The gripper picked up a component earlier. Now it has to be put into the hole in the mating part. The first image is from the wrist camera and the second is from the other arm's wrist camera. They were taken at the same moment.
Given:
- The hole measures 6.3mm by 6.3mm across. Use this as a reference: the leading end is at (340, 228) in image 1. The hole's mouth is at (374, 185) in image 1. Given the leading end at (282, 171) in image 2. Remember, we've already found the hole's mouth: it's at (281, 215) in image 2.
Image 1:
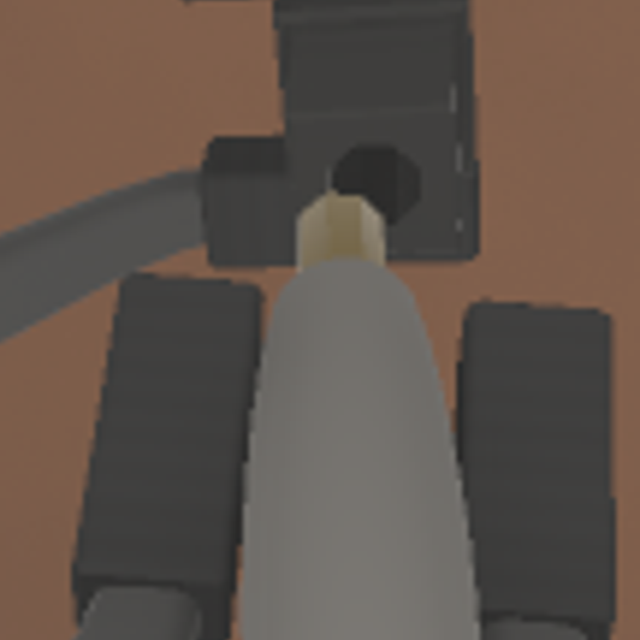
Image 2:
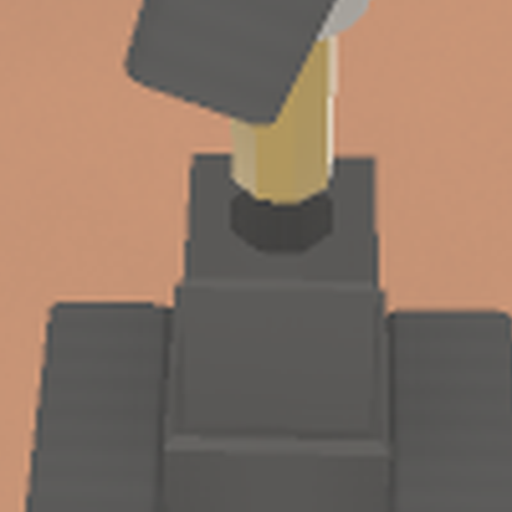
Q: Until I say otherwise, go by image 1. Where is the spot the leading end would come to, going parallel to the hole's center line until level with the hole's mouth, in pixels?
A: (342, 187)
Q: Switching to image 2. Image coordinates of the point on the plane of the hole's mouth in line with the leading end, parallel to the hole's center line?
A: (280, 241)
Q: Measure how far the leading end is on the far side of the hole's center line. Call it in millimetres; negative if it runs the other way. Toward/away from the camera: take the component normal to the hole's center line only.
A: -2.3
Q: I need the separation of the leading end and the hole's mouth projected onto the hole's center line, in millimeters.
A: 5.8
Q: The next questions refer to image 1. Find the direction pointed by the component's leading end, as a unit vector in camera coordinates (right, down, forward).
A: [0.03, -0.52, 0.85]
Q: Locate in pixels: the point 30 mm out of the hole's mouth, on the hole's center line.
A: (367, 430)
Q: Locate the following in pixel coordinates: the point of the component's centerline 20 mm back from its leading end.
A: (347, 385)
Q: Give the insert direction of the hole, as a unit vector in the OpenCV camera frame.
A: [0.08, -0.54, 0.84]
